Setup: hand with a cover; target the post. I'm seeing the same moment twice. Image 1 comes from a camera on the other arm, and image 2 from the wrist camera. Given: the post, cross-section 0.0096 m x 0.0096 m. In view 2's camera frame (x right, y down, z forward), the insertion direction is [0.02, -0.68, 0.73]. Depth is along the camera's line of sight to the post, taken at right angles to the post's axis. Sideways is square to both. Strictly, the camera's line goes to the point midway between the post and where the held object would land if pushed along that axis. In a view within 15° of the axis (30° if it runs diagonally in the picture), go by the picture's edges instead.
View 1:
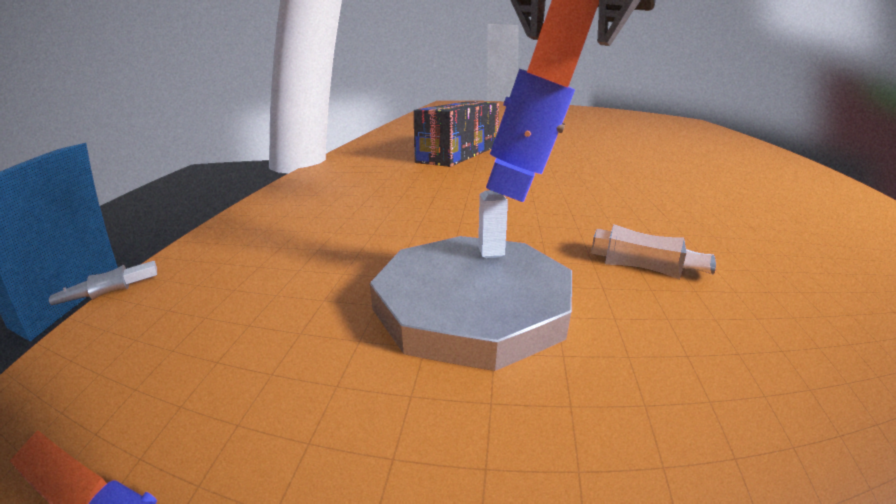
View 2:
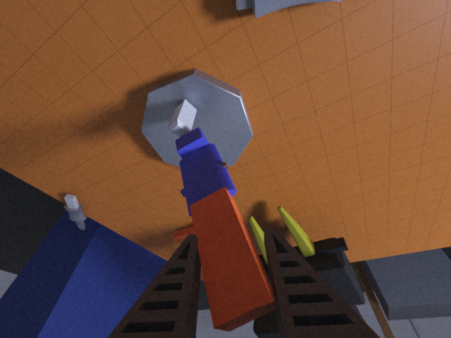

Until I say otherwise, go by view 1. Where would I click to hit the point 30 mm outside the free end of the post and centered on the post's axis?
(495, 118)
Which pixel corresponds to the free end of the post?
(493, 192)
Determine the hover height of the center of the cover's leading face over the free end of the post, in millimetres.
4.2
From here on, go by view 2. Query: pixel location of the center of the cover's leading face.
(193, 143)
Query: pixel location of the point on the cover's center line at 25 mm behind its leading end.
(202, 171)
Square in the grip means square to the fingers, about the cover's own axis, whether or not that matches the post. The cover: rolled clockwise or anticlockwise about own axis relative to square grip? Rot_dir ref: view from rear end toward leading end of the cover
Anticlockwise
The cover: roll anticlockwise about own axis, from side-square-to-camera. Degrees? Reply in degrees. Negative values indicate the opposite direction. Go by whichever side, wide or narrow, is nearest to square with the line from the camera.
15
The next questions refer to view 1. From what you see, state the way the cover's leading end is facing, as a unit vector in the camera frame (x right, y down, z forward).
[-0.27, 0.81, 0.51]
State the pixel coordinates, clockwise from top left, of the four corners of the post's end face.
(485, 190), (498, 190), (501, 194), (488, 194)
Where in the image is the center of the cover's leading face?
(506, 188)
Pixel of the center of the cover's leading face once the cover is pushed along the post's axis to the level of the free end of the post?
(505, 199)
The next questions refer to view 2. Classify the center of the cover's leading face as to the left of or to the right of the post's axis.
Right
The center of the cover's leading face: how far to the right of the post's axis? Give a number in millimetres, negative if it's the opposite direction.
9.8
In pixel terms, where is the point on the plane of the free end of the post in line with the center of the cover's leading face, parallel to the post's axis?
(194, 139)
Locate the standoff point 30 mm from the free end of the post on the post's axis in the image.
(164, 168)
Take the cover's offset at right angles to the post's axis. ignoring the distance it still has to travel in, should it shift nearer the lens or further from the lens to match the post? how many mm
nearer the lens, 1.7 mm
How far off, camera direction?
1.7 mm too far from the camera.
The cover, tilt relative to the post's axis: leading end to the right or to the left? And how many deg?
15° left
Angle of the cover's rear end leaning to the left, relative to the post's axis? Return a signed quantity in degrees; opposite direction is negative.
-15
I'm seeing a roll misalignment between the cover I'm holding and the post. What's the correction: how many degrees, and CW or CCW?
19° CCW
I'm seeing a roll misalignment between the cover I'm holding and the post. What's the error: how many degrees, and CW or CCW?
19° CW
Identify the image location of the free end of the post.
(178, 131)
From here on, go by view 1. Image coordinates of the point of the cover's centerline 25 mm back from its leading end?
(529, 128)
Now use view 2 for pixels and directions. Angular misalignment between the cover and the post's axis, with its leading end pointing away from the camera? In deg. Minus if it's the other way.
10
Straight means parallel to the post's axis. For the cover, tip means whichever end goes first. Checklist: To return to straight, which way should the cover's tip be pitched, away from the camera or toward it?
The tip should be pitched 10° toward the camera.
